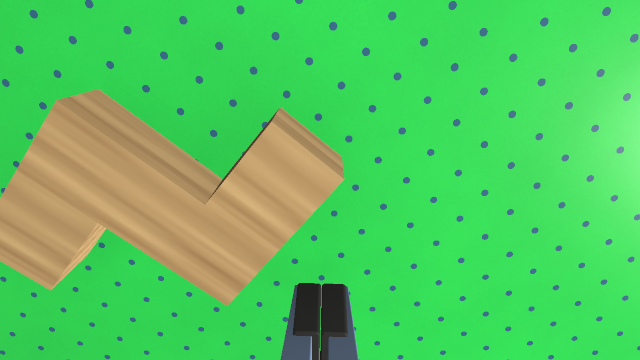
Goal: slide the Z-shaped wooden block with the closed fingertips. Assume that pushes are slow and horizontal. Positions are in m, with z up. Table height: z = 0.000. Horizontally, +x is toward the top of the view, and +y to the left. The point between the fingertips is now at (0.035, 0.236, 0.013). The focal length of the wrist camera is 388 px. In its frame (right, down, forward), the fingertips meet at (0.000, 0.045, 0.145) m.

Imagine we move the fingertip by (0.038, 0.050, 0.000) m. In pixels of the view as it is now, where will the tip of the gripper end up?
(173, 207)

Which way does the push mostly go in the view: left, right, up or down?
left

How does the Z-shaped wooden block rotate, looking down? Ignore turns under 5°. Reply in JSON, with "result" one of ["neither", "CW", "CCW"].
{"result": "neither"}

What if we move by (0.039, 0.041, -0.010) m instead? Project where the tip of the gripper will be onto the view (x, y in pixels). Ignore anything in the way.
(209, 192)
